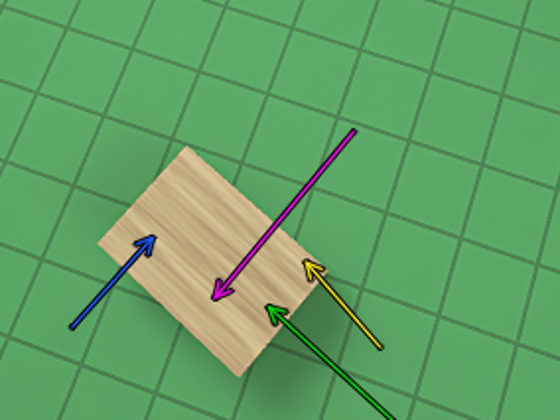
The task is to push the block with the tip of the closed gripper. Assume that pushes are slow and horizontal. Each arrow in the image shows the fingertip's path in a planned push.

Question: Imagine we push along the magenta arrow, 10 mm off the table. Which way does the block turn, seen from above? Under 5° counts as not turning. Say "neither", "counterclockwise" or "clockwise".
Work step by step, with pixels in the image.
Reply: The push goes from (353, 131) to (215, 297).
In the image, it goes mostly down.
The center of mass is at (219, 257).
The push's line passes right of the center of mass.
Pushing down, right of the center of mass, turns it clockwise.
Answer: clockwise
